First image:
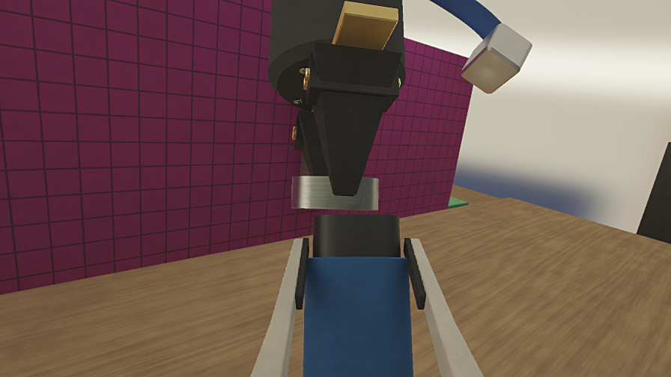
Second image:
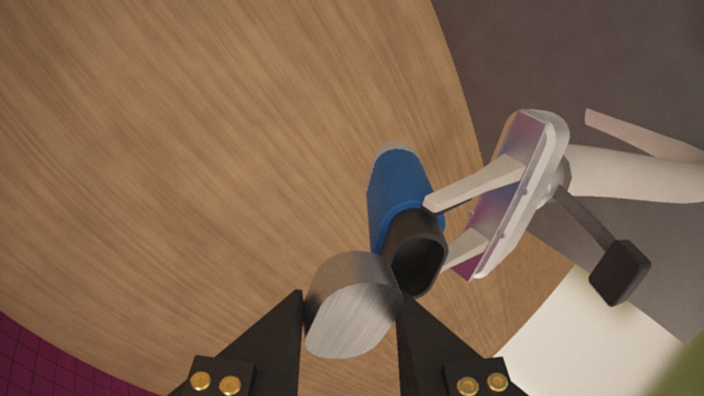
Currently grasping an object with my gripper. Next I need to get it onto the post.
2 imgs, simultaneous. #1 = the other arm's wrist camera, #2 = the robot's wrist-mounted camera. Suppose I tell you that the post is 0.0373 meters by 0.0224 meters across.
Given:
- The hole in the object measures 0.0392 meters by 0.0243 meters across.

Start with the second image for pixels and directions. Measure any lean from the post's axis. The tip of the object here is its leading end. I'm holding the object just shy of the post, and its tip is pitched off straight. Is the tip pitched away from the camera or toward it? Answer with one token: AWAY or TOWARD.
TOWARD

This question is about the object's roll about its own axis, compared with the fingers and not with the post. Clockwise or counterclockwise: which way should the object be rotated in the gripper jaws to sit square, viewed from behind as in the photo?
Counterclockwise

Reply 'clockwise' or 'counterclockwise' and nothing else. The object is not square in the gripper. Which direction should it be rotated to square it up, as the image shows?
counterclockwise

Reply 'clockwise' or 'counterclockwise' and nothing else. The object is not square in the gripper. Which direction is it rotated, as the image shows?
clockwise

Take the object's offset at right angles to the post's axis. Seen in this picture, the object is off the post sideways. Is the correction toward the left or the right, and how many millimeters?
Toward the right, 28 mm

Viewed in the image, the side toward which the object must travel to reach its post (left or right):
Right

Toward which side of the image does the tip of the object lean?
Left

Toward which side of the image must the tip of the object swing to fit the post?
Right

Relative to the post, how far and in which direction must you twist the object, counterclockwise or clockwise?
Twist it 9° counterclockwise.

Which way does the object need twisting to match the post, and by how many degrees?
Counterclockwise, 9°
